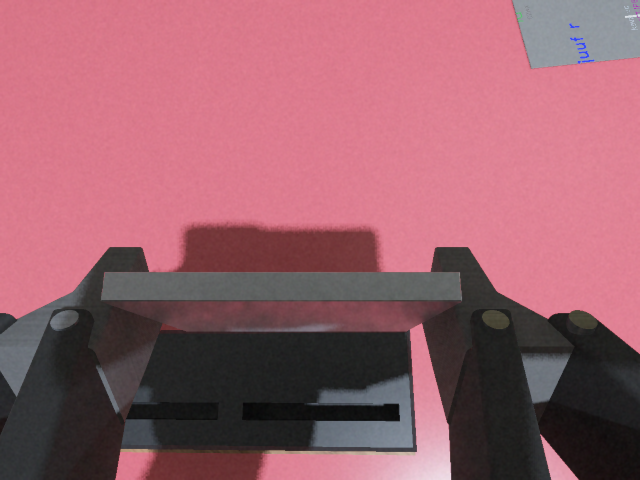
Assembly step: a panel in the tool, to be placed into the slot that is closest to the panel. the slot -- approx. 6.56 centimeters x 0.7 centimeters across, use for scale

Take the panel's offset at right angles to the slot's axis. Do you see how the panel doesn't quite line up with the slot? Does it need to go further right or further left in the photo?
It needs to go further right.
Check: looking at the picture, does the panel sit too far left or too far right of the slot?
Too far left
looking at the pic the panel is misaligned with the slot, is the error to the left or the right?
to the left
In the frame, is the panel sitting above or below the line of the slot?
Above
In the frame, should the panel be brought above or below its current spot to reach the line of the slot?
Below
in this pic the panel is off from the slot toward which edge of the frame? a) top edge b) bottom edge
a
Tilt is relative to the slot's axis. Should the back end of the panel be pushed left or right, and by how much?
Left, 4°
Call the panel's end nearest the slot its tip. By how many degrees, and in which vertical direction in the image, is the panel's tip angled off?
3° up
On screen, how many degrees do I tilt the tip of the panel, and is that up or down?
3°, down
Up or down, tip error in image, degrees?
Up 3°
